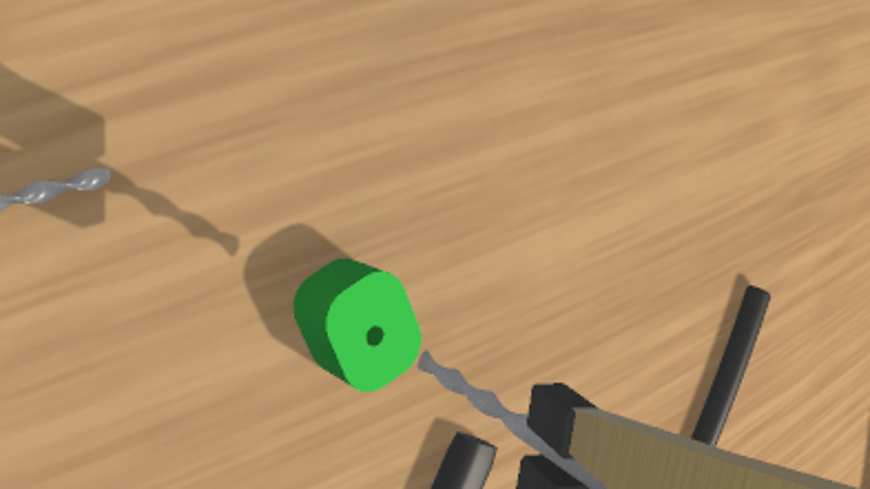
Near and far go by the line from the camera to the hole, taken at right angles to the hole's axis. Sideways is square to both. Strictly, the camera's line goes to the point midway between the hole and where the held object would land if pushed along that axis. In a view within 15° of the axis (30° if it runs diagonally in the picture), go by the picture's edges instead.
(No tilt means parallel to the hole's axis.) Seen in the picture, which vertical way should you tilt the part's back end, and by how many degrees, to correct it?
Up, 4.4°
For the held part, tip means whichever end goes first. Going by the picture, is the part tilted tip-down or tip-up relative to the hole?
tip-up
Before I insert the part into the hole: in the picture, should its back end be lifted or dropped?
Lifted
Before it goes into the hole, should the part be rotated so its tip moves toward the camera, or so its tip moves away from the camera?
It should be rotated so its tip moves away from the camera.
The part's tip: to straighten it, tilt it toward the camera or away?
Away, by 2.6°.
